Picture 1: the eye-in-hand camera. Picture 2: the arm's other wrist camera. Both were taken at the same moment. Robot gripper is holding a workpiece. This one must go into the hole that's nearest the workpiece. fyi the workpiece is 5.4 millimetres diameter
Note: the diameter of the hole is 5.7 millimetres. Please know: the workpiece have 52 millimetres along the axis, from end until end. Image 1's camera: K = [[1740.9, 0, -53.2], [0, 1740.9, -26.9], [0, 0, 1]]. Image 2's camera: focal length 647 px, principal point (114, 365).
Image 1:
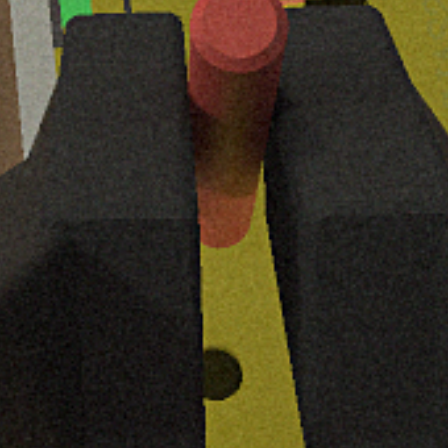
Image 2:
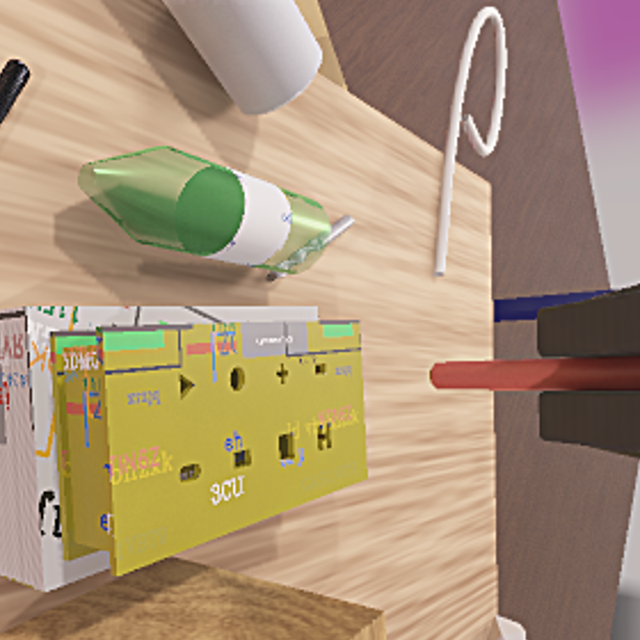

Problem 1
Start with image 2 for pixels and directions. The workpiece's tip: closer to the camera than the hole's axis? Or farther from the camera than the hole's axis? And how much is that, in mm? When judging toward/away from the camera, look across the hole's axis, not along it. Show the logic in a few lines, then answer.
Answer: Tip at (434, 376), hole at (238, 379)
Gap along the axis ≈ 42.9 mm
Pushed straight in, it lands at (247, 378)
Its miss has a component of 9.4 px farther from the camera
Scale that way ≈ 2.51 px/mm
Offset = 9.4 / 2.51 = 3.7 mm
So: farther, 3.7 mm
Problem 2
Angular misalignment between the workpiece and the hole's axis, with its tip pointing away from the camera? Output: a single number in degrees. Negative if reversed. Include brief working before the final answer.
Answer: If it were straight, the workpiece would be seen about 69° from end-on
It's seen about 64° from end-on
Its tail end leans 69 - 64 = 5° closer to the camera, so its tip points farther from the camera
So: 5
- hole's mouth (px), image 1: (215, 372)
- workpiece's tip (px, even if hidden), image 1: (218, 217)
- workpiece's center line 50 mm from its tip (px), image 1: (238, 32)
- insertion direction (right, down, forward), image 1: [0.12, 0.42, 0.90]
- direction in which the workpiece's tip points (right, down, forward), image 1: [0.12, 0.34, 0.93]
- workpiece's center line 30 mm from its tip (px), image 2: (630, 373)
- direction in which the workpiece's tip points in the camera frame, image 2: [-0.62, 0.03, 0.79]
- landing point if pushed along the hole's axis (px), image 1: (210, 337)
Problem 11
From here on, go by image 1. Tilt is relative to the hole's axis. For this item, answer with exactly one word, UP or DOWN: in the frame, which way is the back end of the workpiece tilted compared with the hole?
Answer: DOWN
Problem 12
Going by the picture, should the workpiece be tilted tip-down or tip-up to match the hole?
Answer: tip-down
